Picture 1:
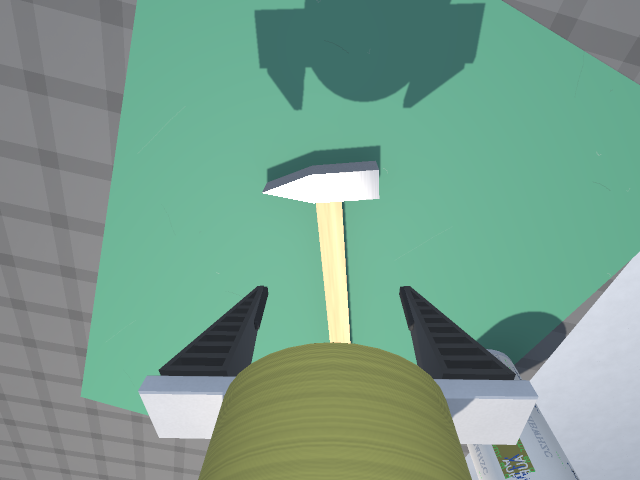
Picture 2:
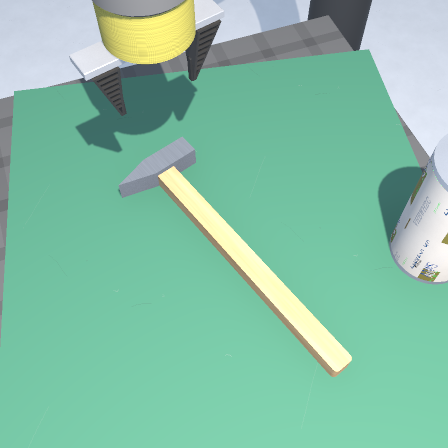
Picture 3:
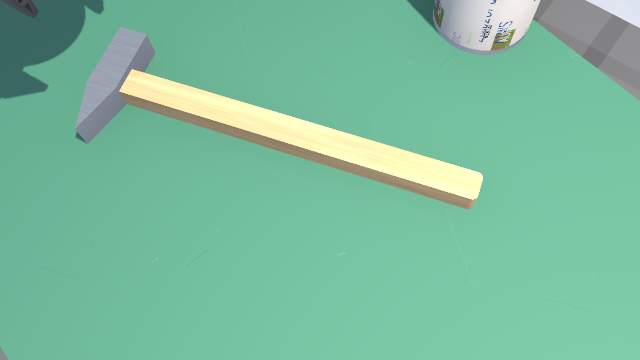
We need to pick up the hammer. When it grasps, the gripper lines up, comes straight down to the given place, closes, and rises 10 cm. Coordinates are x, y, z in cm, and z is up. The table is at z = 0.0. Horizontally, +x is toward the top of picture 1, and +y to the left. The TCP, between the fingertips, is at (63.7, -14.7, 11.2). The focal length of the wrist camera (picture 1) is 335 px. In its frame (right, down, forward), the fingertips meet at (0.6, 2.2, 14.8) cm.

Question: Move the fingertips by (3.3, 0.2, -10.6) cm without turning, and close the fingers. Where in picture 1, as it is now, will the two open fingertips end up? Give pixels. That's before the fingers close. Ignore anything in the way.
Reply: (287, 152) and (374, 150)

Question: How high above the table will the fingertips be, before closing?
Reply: 0.6 cm

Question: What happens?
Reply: The fingers miss it, and close on air.

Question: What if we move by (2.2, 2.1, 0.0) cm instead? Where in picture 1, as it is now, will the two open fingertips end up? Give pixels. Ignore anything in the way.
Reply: (213, 247) and (353, 246)

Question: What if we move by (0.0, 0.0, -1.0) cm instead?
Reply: (271, 276) and (395, 276)
